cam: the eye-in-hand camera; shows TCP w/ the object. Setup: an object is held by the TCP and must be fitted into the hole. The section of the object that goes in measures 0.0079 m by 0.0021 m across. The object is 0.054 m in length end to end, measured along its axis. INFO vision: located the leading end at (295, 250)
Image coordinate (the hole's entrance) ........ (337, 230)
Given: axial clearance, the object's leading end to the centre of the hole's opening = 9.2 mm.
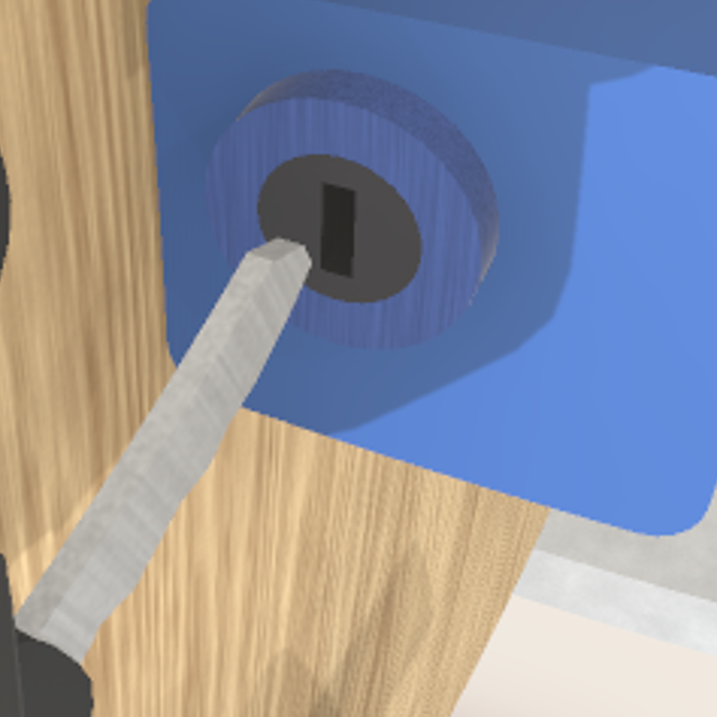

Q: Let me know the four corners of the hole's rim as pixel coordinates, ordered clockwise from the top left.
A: (322, 181), (356, 190), (352, 278), (320, 269)

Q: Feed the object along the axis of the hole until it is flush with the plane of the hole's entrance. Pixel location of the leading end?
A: (347, 178)

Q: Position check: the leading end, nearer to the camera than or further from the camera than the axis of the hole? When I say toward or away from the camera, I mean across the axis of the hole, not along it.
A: Nearer

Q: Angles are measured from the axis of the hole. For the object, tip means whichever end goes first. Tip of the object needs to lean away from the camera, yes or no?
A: Yes

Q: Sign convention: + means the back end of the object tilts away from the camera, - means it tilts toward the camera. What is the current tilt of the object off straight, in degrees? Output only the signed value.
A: +23.0

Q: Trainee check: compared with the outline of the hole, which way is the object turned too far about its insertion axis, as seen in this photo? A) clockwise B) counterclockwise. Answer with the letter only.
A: B

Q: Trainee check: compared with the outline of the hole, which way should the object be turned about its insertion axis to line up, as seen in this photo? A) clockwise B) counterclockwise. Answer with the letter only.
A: A
